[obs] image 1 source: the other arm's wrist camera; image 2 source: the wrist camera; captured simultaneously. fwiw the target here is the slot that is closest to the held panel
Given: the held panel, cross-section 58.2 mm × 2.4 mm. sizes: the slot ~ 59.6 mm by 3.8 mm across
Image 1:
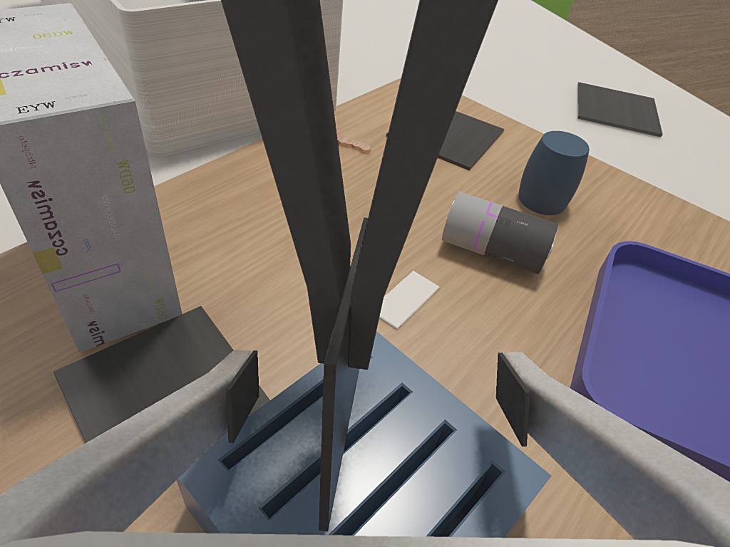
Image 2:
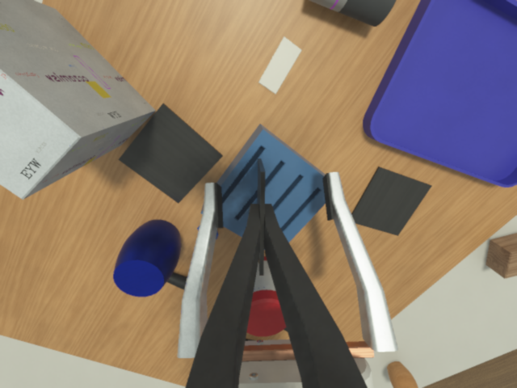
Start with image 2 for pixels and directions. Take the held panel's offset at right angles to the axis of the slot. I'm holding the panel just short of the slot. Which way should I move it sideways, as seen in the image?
Right.
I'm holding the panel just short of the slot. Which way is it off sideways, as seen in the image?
Left.
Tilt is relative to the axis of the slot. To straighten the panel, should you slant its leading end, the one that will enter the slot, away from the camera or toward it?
toward
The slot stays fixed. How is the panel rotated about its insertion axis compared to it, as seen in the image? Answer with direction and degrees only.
counterclockwise 36.2 degrees
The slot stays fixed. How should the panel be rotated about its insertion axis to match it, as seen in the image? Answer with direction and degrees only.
clockwise 36.2 degrees
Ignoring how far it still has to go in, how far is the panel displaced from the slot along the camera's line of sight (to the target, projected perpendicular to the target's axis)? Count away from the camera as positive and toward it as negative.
+1.1 mm
